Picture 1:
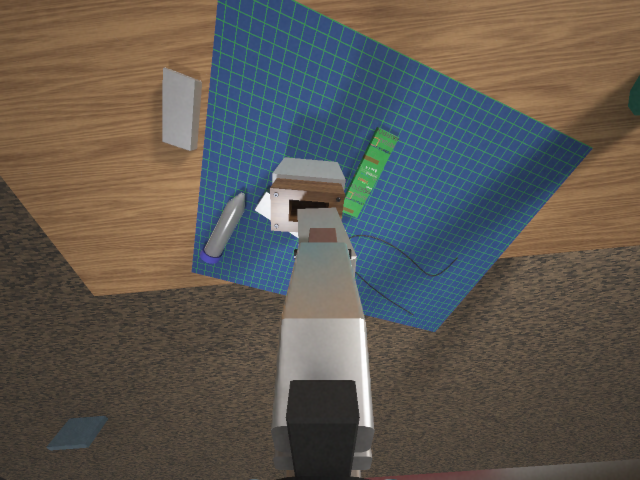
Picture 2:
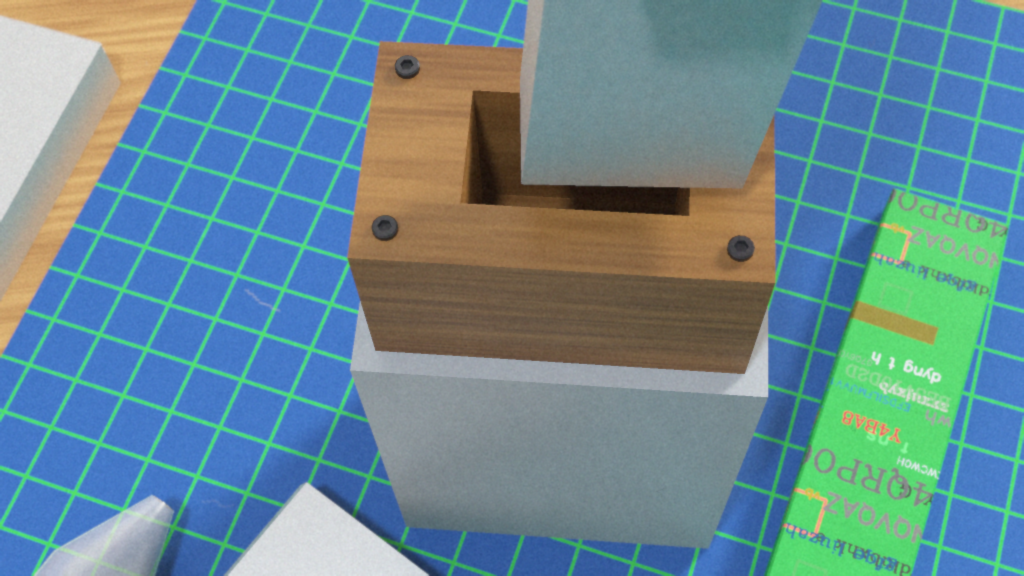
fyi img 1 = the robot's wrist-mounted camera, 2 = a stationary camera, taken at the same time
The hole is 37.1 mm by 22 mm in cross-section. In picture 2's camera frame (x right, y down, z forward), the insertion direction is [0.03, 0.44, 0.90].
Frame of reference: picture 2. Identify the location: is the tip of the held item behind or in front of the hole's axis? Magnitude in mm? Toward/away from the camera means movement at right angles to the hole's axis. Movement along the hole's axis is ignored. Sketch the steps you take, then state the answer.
Picture 2: tip at (628, 136), hole at (578, 151)
Picture 1: tip at (316, 217), hole at (308, 212)
Let g be the gap along the axis, d the offset away from picture 2's camera, and s the offset to the right in picture 2
s ≈ 8.0 mm
In picture 2 it looks 2.6 mm out along the axis: 0.53 g + 0.85 d - 0.03 s = 2.6
In picture 1 it looks 4.4 mm out along the axis: 0.37 g - 0.93 d - 0.02 s = 4.4
Solving: g = 8.1 mm, d = -1.7 mm
So: in front, 1.7 mm

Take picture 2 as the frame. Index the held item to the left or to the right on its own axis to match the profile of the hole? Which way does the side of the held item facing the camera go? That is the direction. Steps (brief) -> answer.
Across its tip, its midline runs from (527, 134) to (728, 138)
Matched to the hole, that would run from (528, 126) to (728, 146)
So it's rolled about 5° to the right
So: left

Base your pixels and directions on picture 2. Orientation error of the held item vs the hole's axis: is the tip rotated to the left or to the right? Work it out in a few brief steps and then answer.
Tip at (628, 136)
30 mm back along its center line: (657, 22)
If it were straight, that would be at (639, 20)
The difference has a component of 18.3 px to the right
At about 7.23 px/mm, that's 18.3 / 7.23 = 2.5 mm
Its back end leans asin(2.5 / 30) = 5° that way, so its tip points to the left
So: left
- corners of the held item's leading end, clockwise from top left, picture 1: (298, 209), (334, 208), (333, 225), (299, 226)
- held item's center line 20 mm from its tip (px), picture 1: (318, 227)
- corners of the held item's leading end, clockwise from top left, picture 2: (527, 89), (724, 93), (732, 185), (528, 181)
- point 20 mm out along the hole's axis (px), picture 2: (580, 81)
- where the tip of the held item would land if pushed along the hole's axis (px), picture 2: (626, 162)
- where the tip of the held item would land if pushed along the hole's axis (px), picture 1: (316, 214)
